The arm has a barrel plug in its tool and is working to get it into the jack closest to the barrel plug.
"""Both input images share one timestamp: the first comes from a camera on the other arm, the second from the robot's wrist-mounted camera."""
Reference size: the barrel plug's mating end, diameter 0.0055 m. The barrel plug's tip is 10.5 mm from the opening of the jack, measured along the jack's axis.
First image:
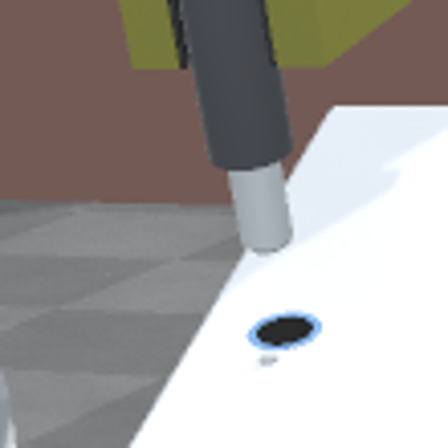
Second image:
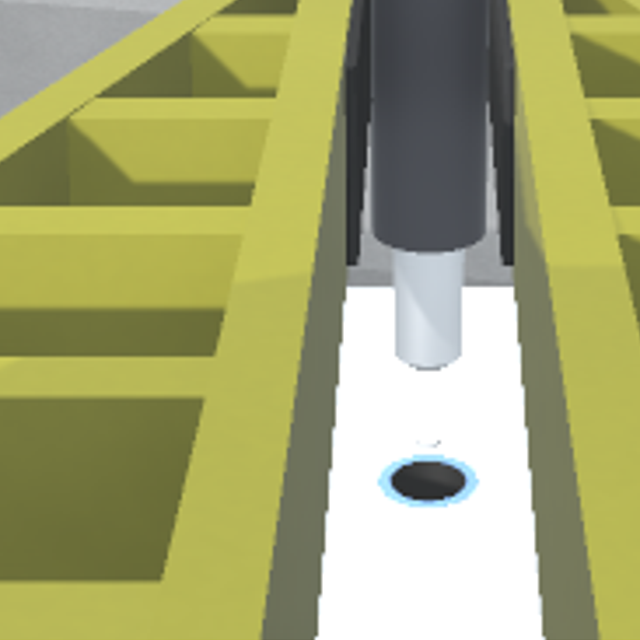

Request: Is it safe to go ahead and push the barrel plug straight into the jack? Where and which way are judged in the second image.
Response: Yes. It's lined up and straight, so slide it straight in.
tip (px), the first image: (268, 245)
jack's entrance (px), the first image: (284, 331)
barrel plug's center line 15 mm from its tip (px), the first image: (244, 116)
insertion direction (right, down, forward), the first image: [0.15, 0.85, 0.50]
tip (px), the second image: (428, 359)
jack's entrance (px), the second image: (428, 481)
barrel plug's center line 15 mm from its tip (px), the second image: (429, 180)
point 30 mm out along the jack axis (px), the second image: (428, 126)
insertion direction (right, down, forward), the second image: [0.00, 0.97, 0.24]
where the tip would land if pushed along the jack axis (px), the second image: (428, 479)
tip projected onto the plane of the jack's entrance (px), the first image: (284, 332)
